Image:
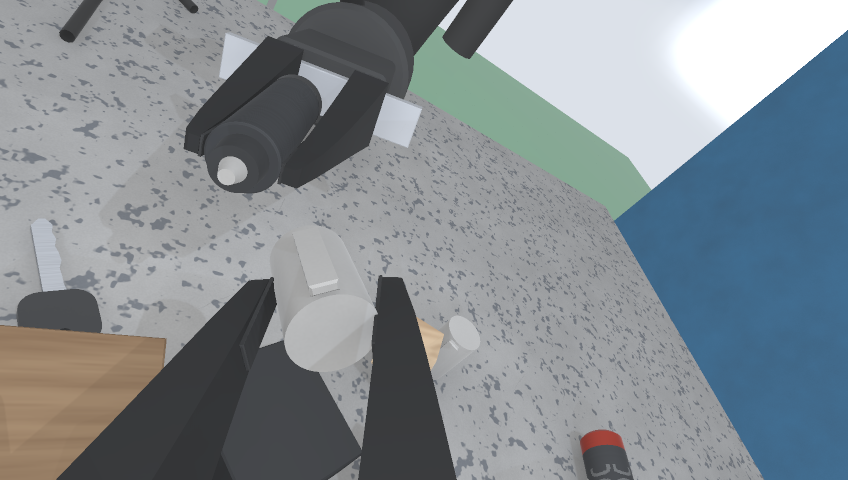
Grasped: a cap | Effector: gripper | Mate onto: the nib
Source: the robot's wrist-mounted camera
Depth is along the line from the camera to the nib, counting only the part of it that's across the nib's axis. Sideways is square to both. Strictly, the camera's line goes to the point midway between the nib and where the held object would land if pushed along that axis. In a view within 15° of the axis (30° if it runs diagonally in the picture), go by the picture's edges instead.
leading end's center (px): [309, 258]
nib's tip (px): [226, 177]
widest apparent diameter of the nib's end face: 19 px
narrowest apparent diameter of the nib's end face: 15 px
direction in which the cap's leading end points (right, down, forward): [-0.36, -0.46, 0.81]
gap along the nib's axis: 9.9 mm
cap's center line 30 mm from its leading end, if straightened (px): [280, 339]
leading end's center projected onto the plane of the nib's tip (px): [316, 239]
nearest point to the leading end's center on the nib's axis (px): [211, 193]
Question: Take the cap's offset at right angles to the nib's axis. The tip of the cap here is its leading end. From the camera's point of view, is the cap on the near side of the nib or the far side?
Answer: The far side.
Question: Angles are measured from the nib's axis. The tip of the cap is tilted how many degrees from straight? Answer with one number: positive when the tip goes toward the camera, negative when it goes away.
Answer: -12°
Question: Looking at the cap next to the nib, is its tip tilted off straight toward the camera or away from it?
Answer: Its tip is tilted off away from the camera.
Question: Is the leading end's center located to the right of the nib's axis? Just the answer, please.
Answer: yes
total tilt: 20 degrees
